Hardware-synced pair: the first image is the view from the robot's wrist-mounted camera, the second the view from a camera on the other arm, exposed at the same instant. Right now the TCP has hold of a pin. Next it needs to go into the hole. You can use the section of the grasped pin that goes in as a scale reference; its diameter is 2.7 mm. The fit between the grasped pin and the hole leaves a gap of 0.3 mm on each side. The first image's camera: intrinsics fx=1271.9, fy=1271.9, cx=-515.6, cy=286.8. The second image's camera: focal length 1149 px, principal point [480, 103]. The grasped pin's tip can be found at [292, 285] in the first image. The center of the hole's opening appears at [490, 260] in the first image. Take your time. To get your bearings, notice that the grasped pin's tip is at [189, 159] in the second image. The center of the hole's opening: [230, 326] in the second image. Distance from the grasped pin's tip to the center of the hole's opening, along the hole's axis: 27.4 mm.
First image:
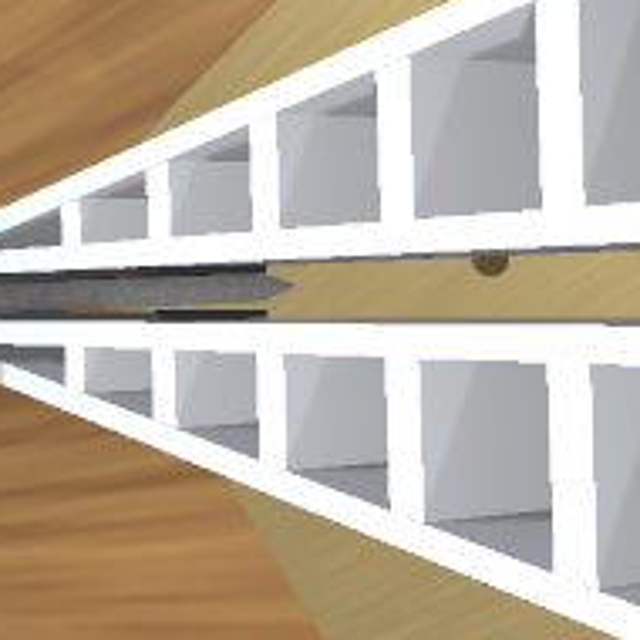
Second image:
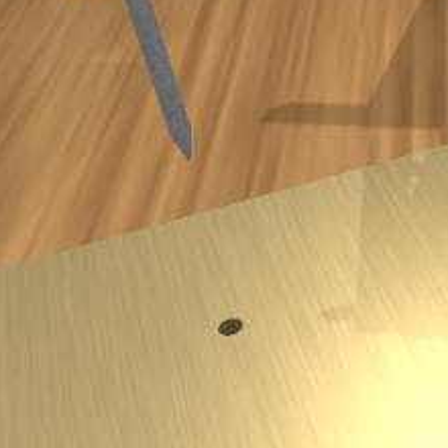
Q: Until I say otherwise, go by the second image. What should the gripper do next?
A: Tilt the pin's tail end 3° right, pivoting on its tip. Then push it straight in.
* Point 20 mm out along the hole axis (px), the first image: [347, 278]
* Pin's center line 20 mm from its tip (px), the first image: [125, 292]
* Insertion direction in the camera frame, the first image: [0.94, -0.10, 0.33]
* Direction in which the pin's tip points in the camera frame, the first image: [0.94, -0.03, 0.33]
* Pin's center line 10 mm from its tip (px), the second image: [167, 90]
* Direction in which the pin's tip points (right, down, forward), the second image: [0.14, 0.85, 0.51]
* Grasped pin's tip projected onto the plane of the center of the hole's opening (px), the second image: [231, 325]
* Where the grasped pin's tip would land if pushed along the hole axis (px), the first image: [492, 260]
